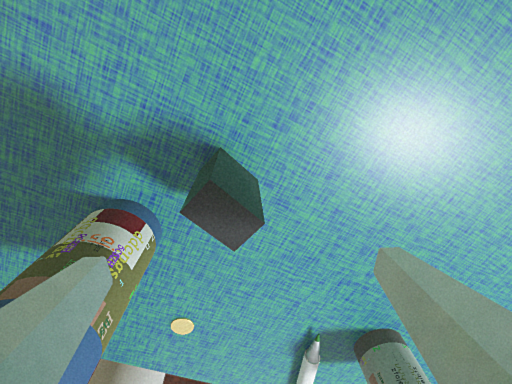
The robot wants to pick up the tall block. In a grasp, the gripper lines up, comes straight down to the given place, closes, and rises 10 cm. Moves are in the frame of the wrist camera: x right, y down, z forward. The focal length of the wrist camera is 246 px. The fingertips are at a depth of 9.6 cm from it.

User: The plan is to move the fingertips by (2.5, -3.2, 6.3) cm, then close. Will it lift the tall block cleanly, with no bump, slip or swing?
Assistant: No.

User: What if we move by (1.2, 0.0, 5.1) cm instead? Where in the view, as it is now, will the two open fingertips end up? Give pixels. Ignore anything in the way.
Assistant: (181, 241) and (354, 236)

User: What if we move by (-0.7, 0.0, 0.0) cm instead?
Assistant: (91, 269) and (358, 259)
